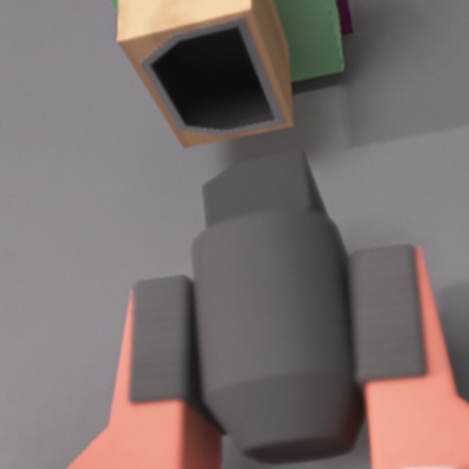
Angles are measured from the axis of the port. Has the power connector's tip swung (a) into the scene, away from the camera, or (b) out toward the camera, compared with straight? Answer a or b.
b
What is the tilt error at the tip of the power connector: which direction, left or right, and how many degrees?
Left, 4°
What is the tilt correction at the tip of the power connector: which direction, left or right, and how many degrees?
Right, 4°
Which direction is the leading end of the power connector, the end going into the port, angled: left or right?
left
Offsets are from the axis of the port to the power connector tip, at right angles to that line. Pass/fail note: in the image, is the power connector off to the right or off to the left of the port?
Off to the right
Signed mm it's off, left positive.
-6.9 mm
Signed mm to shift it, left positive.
6.9 mm
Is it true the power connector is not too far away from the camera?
Yes
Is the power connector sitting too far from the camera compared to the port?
No
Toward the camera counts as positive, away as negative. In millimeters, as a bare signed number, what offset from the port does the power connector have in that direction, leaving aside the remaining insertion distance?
2.0
